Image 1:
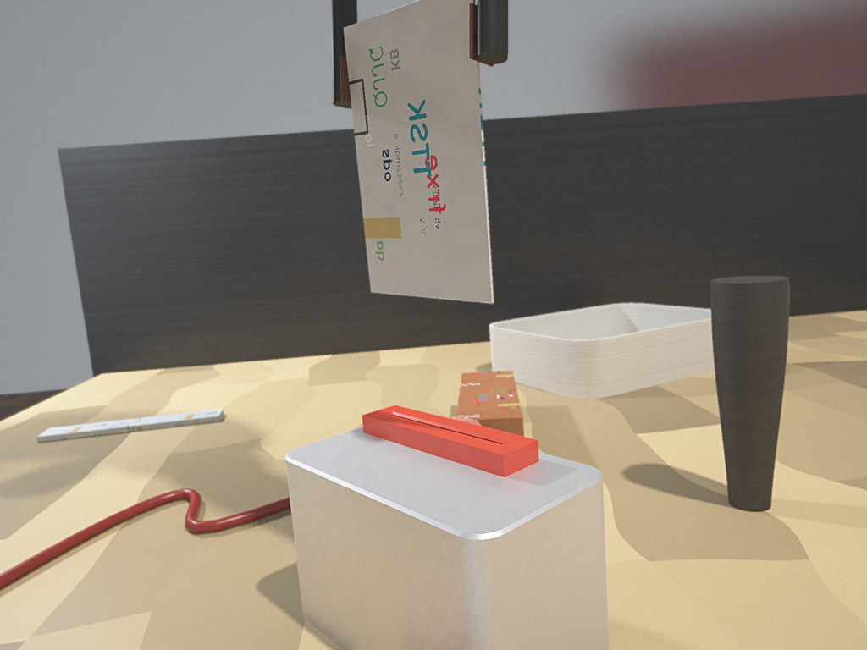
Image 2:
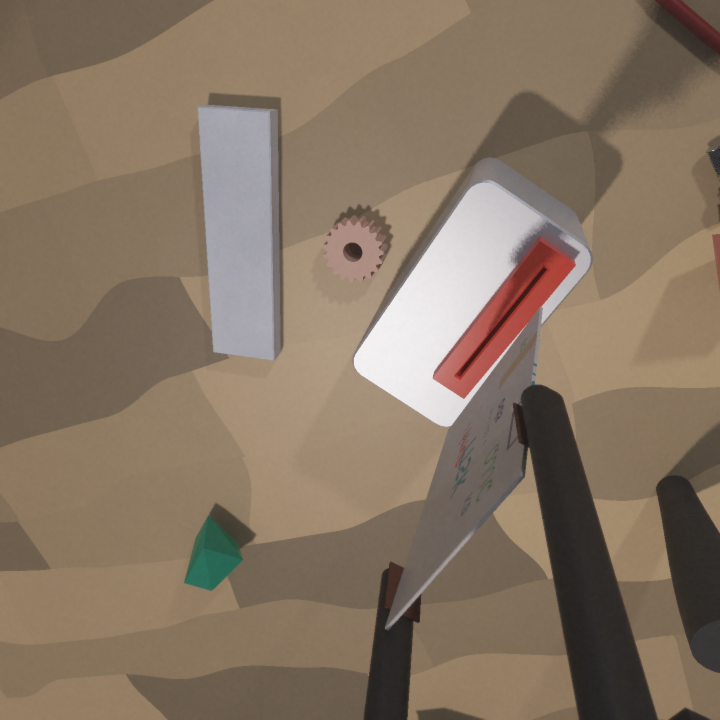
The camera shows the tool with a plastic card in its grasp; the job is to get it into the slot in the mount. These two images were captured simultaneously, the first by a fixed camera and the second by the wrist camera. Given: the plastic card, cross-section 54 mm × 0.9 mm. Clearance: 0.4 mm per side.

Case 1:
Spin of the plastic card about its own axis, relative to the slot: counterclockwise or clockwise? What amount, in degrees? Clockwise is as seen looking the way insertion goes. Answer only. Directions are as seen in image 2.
counterclockwise, 3.7°

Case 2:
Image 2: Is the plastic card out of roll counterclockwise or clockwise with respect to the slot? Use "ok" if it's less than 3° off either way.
counterclockwise
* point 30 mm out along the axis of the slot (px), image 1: (434, 337)

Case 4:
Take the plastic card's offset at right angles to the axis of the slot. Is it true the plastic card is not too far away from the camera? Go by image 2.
Yes

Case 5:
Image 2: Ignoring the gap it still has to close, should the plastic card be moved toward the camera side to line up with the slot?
No
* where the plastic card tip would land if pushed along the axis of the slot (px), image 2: (495, 322)
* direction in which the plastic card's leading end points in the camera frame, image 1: [0.08, 0.97, 0.22]
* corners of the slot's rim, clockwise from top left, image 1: (389, 413), (393, 412), (503, 441), (499, 442)
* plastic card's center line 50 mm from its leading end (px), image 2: (471, 461)

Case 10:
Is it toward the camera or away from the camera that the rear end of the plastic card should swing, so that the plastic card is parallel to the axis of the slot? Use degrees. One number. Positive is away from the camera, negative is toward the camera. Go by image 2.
-0.8
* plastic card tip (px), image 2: (492, 372)
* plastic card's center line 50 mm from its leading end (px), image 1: (413, 135)
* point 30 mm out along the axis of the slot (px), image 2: (497, 358)
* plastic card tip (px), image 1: (426, 297)
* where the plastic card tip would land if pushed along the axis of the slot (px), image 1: (436, 427)

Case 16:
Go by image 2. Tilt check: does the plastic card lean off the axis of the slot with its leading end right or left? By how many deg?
right, 4.3°

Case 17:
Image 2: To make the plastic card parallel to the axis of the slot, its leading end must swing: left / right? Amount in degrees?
left, 4.3°
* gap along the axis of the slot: 43 mm
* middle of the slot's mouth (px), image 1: (441, 426)

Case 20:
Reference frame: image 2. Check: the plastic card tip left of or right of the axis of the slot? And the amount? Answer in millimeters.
left, 1 mm
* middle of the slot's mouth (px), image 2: (499, 325)
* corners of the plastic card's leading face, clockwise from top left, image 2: (537, 309), (540, 311), (452, 428), (450, 426)

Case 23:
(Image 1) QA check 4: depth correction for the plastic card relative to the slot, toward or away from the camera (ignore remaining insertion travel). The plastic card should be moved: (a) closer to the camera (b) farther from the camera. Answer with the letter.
b

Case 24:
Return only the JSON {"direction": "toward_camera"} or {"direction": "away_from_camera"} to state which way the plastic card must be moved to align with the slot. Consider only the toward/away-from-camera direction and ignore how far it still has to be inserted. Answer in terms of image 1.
{"direction": "away_from_camera"}
